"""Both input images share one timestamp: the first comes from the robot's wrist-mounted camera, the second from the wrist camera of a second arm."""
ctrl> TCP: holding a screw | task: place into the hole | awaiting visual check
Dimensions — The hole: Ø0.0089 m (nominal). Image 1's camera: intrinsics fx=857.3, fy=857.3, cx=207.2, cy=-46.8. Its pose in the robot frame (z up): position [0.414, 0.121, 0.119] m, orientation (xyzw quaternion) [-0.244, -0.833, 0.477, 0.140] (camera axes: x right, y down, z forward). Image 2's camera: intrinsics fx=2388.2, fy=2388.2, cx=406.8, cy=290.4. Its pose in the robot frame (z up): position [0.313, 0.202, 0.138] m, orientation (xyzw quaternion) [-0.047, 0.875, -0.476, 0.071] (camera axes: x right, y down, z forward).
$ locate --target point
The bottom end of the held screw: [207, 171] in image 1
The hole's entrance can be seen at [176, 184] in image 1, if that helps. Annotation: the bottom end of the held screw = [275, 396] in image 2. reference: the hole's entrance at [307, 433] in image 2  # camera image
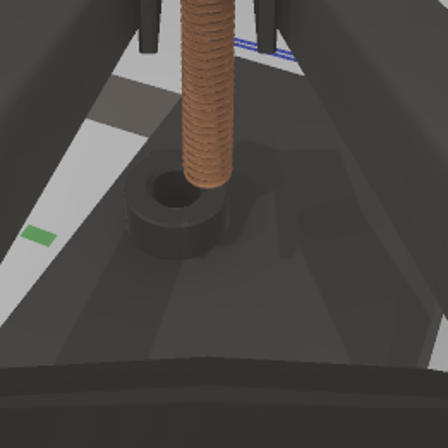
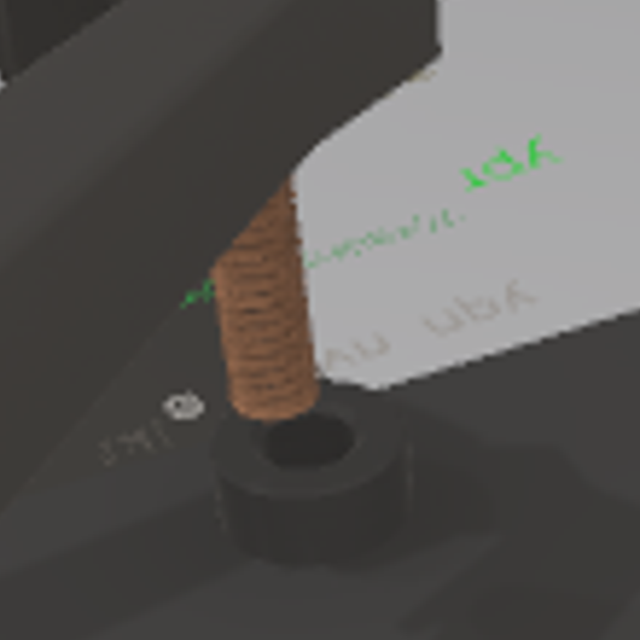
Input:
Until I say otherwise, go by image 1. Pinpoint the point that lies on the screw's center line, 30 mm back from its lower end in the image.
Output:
[207, 17]

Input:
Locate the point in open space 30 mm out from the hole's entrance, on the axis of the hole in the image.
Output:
[173, 46]

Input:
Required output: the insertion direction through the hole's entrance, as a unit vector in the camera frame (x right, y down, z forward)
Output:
[0.00, 0.86, 0.51]

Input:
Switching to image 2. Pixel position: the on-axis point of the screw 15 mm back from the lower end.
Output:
[255, 251]

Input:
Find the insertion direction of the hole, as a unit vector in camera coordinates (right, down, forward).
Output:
[0.08, 0.84, 0.54]

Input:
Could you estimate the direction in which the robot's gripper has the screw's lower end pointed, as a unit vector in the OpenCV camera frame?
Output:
[0.08, 0.84, 0.54]

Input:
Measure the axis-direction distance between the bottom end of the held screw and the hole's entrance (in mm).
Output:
11.2 mm

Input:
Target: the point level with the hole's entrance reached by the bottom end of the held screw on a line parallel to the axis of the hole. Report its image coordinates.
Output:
[289, 498]

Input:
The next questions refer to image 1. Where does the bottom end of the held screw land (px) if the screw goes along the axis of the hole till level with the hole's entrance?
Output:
[207, 220]

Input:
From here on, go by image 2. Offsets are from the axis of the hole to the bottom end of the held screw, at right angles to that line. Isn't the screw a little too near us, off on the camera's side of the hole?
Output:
Yes

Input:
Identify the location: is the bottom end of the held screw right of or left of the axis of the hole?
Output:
Left

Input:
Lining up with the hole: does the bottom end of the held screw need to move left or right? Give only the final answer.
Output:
Right

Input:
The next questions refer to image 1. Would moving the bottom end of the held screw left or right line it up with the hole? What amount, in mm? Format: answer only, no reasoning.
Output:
Left, 5.2 mm

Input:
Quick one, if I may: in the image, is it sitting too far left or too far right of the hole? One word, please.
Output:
right
